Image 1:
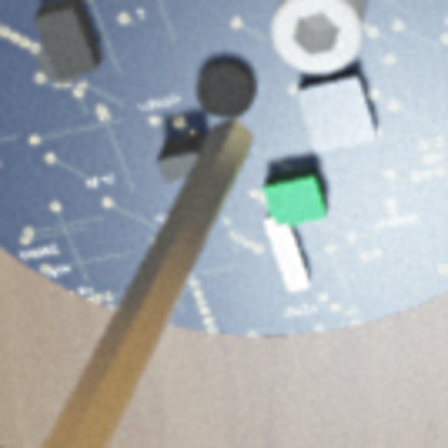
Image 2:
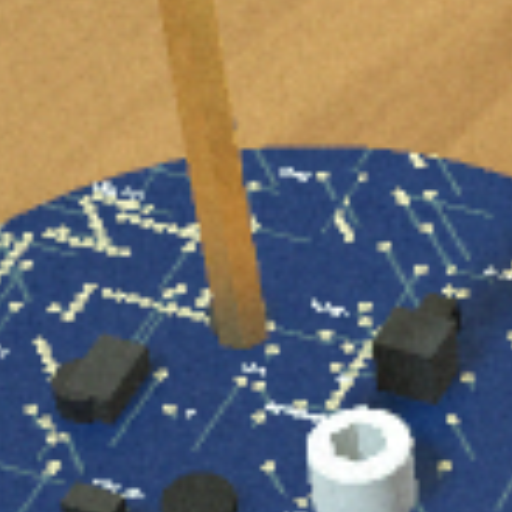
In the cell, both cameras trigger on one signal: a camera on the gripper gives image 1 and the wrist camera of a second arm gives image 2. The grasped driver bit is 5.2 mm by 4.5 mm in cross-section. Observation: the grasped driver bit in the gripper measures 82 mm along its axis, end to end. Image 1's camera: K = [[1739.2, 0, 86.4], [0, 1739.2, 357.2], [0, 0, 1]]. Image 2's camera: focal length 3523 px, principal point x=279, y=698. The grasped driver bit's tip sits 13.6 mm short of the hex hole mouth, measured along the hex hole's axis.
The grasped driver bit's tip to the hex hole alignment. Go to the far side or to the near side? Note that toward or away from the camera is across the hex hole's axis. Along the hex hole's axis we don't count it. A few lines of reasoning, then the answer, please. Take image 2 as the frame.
Image 2: tip at x=244, y=335, hex hole at x=358, y=441
Image 1: tip at x=232, y=137, hex hole at x=316, y=34
Let g be the gap along the axis, d the offset away from image 2's camera, and s the offset to the right in image 2
s ≈ -9.2 mm
In image 2 it looks 10.8 mm out along the axis: 0.72 g + 0.7 d + 0.01 s = 10.8
In image 1 it looks 12.6 mm out along the axis: 0.46 g - 0.45 d - 0.77 s = 12.6
Solving: g = 13.6 mm, d = 1.6 mm
Answer: near side
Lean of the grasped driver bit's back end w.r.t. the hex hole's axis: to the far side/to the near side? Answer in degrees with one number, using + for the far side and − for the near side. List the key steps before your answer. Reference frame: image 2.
If it were straight, the grasped driver bit would be seen about 48° from end-on
It's seen about 53° from end-on
Its back end leans 53 - 48 = 5° to the far side, so its tip points to the near side
Answer: 5
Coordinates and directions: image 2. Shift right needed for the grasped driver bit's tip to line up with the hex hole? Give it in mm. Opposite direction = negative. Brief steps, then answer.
Tip at x=244, y=335, hex hole at x=358, y=441
Gap along the axis ≈ 13.6 mm
Pushed straight in, it lands at x=259, y=442
Its miss has a component of 97.8 px left
Scale that way ≈ 10.68 px/mm
Offset = 97.8 / 10.68 = 9.2 mm
Answer: 9.2
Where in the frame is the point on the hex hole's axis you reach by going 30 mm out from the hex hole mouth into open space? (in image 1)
x=281, y=175
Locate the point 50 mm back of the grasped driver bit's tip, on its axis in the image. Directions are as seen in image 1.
x=97, y=405
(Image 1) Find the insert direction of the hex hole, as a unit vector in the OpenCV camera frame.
[0.22, -0.60, 0.77]
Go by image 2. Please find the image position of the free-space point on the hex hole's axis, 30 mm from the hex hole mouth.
x=329, y=195
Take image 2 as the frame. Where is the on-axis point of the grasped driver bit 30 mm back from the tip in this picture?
x=196, y=56
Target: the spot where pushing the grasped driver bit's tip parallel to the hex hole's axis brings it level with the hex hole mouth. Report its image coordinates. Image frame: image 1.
x=250, y=77
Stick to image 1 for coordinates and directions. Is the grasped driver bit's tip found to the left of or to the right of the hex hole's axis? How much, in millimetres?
left, 5.8 mm
